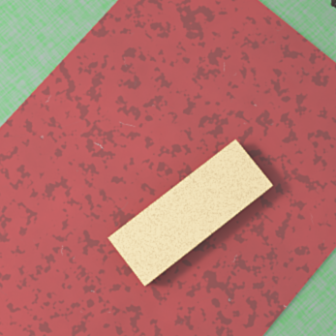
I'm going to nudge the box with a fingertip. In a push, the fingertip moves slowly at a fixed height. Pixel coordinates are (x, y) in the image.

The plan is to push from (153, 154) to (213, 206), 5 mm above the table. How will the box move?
It slides, and turns clockwise by about 35° (seen from above).
